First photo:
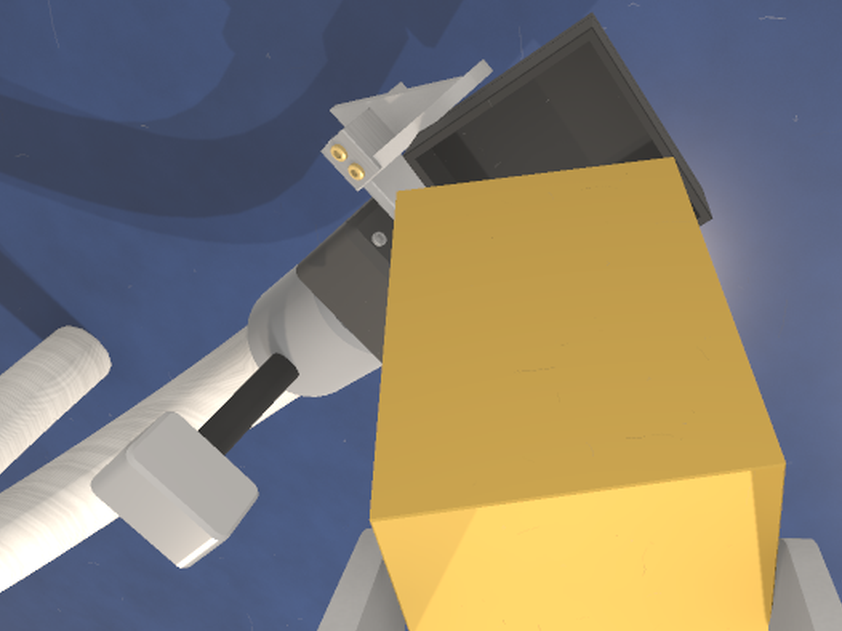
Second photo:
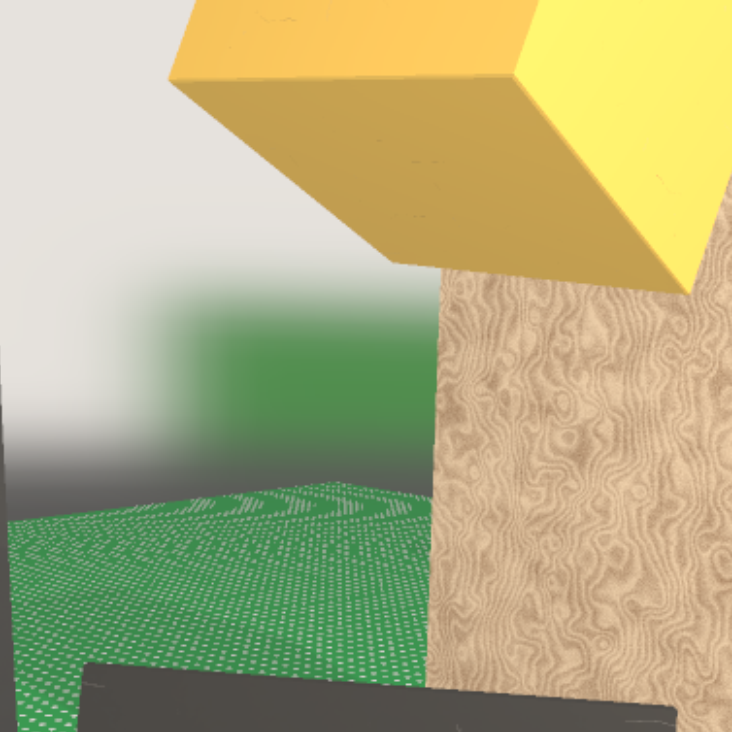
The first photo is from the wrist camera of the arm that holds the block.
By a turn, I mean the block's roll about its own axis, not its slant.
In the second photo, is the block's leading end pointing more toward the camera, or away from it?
Toward

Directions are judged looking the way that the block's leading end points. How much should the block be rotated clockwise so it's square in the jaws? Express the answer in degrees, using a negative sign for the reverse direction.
5
